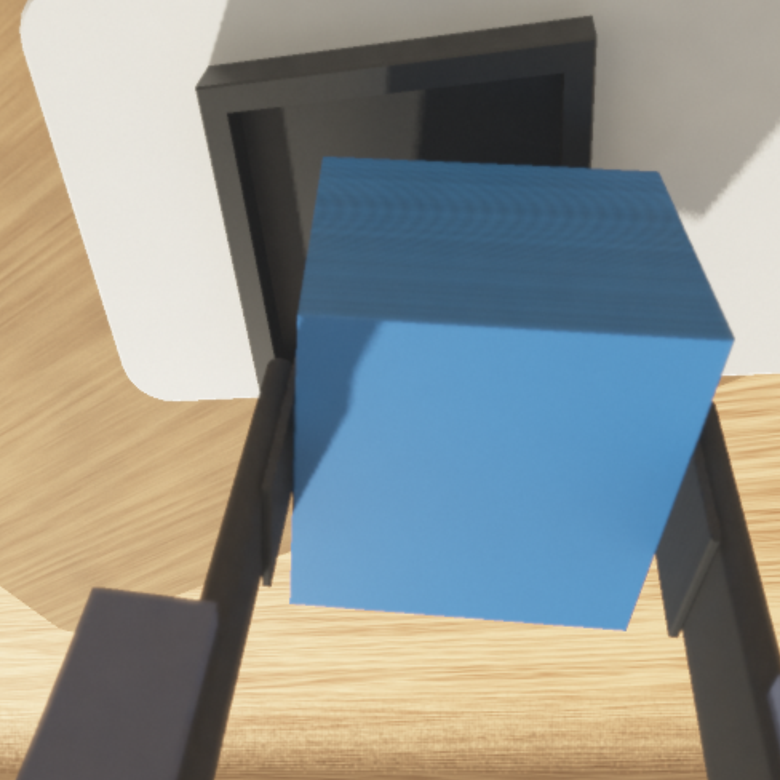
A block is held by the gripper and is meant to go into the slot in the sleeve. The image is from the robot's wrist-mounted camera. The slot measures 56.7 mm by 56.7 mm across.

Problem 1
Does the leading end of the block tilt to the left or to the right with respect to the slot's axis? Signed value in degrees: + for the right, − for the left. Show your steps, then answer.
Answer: Leading end at (465, 309)
50 mm back along its center line: (480, 489)
If it were straight, that would be at (457, 490)
The difference has a component of 23.3 px to the right
At about 7.14 px/mm, that's 23.3 / 7.14 = 3.3 mm
Its rear end leans asin(3.3 / 50) = 4° that way, so its leading end points to the left
Answer: -4
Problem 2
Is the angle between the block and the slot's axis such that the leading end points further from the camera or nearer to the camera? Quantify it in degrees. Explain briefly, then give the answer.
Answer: Leading end at (465, 309)
50 mm back along its center line: (480, 489)
If it were straight, that would be at (457, 490)
The difference has a component of 2.5 px nearer to the camera
At about 5.37 px/mm, that's 2.5 / 5.37 = 0.5 mm
Its rear end leans asin(0.5 / 50) = 1° that way, so its leading end points further from the camera
Answer: further, 1°
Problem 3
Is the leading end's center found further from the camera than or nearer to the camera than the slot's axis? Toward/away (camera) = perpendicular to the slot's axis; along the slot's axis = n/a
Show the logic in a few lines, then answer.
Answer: Leading end at (465, 309), slot at (402, 248)
Gap along the axis ≈ 12.1 mm
Pushed straight in, it lands at (467, 276)
Its miss has a component of 24.1 px further from the camera
Scale that way ≈ 4.89 px/mm
Offset = 24.1 / 4.89 = 4.9 mm
Answer: further
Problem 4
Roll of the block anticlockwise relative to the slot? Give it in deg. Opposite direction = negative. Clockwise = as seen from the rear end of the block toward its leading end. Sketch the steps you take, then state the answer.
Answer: Across its leading end, its midline runs from (316, 301) to (617, 318)
Matched to the slot, that would run from (318, 324) to (621, 294)
So it's rolled about 10° clockwise
Answer: -10
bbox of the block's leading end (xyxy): [311, 155, 658, 438]
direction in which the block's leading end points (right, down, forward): [0.11, -0.67, 0.74]
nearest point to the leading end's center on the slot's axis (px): (397, 280)
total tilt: 4°
